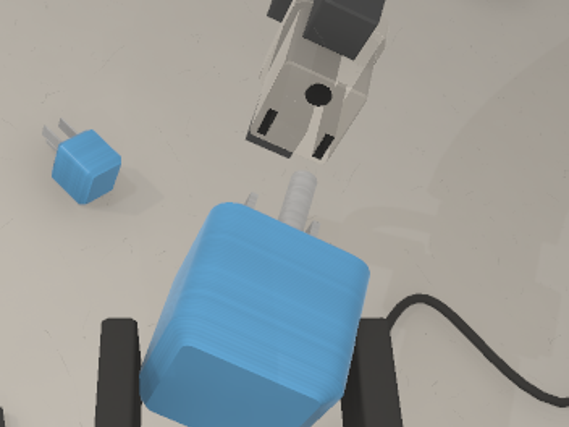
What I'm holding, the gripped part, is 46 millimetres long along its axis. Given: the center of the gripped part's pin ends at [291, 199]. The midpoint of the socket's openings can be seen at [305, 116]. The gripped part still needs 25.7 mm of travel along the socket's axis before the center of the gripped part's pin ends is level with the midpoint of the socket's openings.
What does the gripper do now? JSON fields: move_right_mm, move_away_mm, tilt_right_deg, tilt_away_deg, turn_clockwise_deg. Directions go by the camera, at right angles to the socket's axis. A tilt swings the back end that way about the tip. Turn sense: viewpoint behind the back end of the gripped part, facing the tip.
{"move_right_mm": -1.2, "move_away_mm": 2.4, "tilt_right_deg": 2, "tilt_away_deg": -1, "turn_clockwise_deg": 0}
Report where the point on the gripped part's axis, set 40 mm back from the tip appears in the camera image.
[237, 376]
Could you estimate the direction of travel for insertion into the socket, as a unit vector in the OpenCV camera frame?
[0.24, -0.82, 0.52]
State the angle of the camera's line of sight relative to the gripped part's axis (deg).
45 degrees
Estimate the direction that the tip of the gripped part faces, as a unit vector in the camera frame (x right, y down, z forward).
[0.28, -0.81, 0.51]
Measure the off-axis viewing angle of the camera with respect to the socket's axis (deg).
39 degrees
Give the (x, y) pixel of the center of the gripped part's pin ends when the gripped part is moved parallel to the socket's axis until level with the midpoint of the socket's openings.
[313, 108]
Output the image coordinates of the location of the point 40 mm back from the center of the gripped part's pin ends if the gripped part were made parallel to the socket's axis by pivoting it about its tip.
[246, 376]
